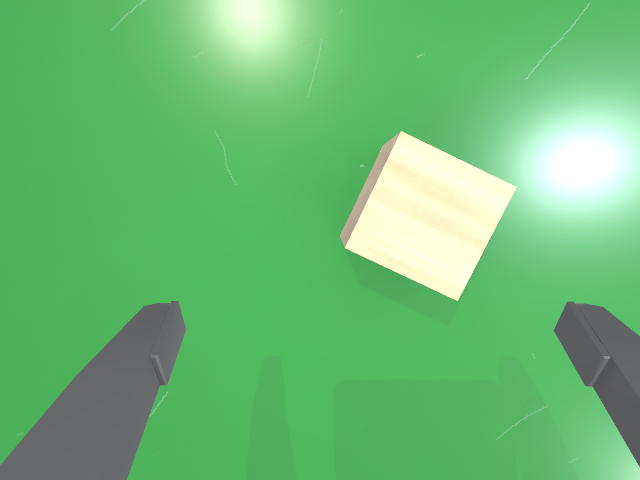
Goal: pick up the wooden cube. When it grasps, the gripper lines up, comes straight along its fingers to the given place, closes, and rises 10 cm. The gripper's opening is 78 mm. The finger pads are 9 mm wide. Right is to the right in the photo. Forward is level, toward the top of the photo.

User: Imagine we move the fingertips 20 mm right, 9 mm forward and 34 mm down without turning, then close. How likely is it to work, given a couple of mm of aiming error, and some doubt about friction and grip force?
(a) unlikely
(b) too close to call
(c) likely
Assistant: a

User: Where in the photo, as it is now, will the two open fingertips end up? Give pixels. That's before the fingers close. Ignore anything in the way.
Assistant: (290, 251) and (565, 251)

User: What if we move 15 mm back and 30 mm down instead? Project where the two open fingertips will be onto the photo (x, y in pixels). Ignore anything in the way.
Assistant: (218, 338) and (497, 338)

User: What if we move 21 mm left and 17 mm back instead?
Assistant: (86, 394) and (454, 395)
